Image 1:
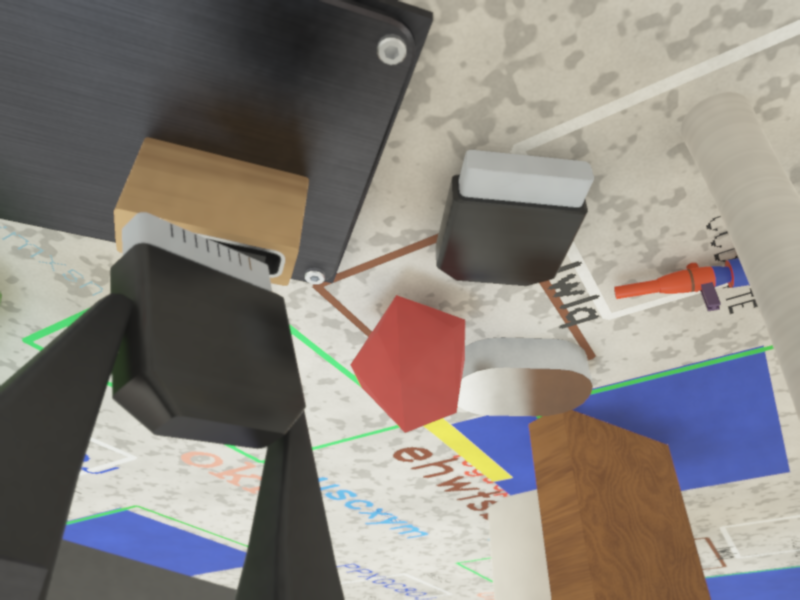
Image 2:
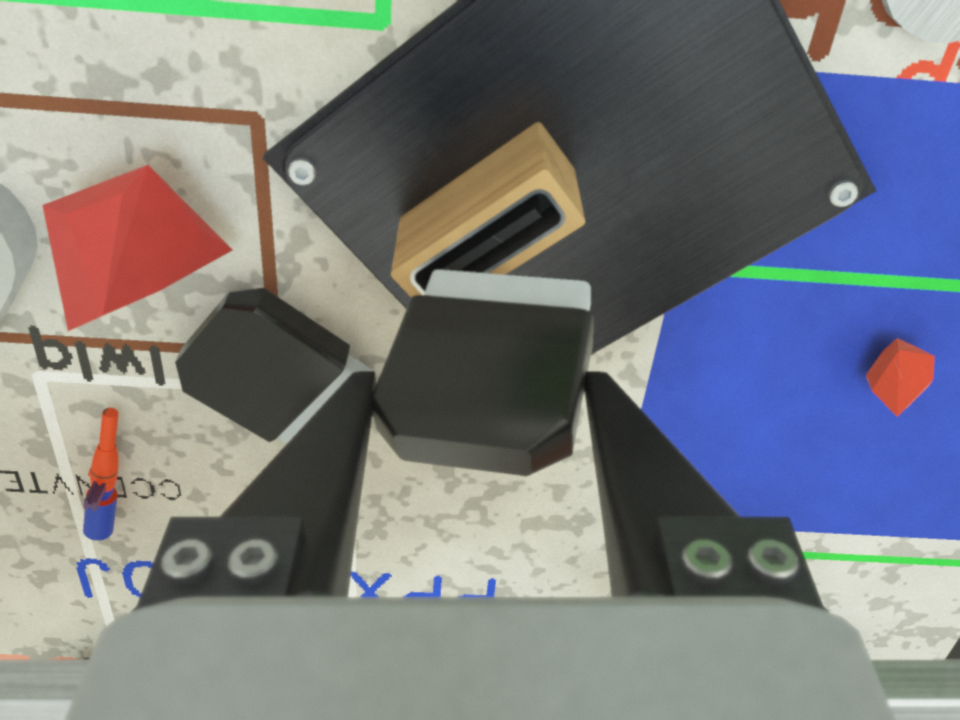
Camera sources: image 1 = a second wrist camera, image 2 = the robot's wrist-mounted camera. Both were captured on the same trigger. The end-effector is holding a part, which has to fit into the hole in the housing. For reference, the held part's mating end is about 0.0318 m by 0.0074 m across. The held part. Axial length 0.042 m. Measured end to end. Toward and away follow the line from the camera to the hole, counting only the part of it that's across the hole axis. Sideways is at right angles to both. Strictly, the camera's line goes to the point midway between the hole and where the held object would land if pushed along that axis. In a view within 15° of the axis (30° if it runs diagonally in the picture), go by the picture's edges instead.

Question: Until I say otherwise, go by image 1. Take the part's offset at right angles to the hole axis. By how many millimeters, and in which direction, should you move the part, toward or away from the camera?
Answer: 7.2 mm away from the camera
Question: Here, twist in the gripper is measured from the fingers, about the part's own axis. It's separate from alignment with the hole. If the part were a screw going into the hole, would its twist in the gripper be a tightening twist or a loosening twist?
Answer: It would be a loosening twist of 5 degrees.
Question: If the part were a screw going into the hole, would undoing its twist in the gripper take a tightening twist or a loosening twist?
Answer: It would take a tightening twist of 5 degrees.
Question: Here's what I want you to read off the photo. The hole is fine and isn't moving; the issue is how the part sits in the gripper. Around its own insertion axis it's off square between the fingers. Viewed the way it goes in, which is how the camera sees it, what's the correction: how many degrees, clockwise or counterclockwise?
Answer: 5 degrees clockwise
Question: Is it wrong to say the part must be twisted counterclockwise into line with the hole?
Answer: No
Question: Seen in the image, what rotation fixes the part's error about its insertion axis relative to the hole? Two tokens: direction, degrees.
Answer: anticlockwise 33
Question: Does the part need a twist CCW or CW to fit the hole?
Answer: It needs a 33° twist CCW.
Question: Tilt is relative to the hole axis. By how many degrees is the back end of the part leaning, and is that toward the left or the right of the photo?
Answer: 16°, toward the right.
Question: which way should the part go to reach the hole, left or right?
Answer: right
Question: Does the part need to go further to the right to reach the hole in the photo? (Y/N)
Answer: Y
